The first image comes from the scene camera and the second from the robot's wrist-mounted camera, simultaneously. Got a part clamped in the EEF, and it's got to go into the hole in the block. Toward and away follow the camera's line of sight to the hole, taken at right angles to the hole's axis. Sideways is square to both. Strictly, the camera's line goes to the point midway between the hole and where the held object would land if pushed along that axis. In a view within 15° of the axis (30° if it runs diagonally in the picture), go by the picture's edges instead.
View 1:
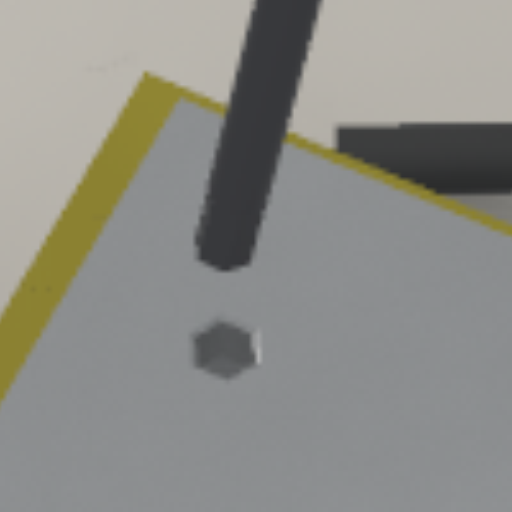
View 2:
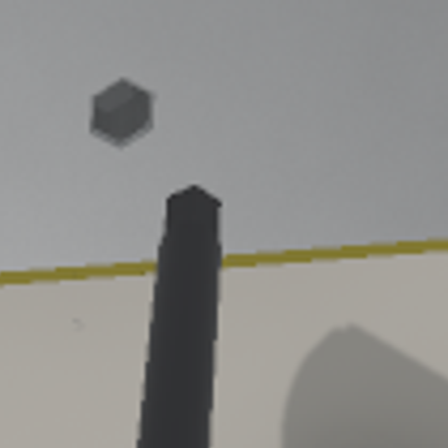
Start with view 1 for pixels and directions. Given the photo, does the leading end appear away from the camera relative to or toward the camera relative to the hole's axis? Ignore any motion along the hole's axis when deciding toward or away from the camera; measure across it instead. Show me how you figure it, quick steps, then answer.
View 1: leading end at [222, 253], hole at [225, 347]
View 2: leading end at [193, 212], hole at [122, 113]
Let g be the gap along the axis, d the offset away from view 1's camera, and s the offset to the right in view 1
s ≈ -1.1 mm
In view 1 it looks 11.1 mm out along the axis: 0.51 g + 0.86 d = 11.1
In view 2 it looks 2.7 mm across the axis (right is positive): -1.0 d + 0.04 s = 2.7
Solving: g = 26.4 mm, d = -2.7 mm
Answer: Toward
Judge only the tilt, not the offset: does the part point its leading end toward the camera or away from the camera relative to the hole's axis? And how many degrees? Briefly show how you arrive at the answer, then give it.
Leading end at [222, 253]
30 mm back along its center line: [269, 70]
If it were straight, that would be at [230, 114]
The difference has a component of 52.1 px away from the camera
At about 7.37 px/mm, that's 52.1 / 7.37 = 7.1 mm
Its back end leans asin(7.1 / 30) = 14° that way, so its leading end points toward the camera
Answer: Toward, 14 degrees
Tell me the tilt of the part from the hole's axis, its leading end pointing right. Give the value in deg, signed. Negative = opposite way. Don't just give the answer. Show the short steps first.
Leading end at [222, 253]
30 mm back along its center line: [269, 70]
If it were straight, that would be at [230, 114]
The difference has a component of 36.8 px right
At about 8.83 px/mm, that's 36.8 / 8.83 = 4.2 mm
Its back end leans asin(4.2 / 30) = 8° that way, so its leading end points left
Answer: -8
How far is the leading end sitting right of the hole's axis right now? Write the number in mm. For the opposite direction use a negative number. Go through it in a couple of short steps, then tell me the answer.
Leading end at [222, 253], hole at [225, 347]
Gap along the axis ≈ 26.4 mm
Pushed straight in, it lands at [215, 366]
Its miss has a component of 9.1 px left
Scale that way ≈ 8.22 px/mm
Offset = 9.1 / 8.22 = 1.1 mm
Answer: -1.1
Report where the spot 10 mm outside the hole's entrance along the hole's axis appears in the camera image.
[228, 305]
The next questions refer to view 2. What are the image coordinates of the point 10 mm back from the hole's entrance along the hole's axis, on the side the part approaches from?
[139, 149]
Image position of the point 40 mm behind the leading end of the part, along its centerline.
[178, 384]
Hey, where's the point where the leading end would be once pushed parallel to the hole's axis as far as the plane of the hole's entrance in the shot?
[145, 111]
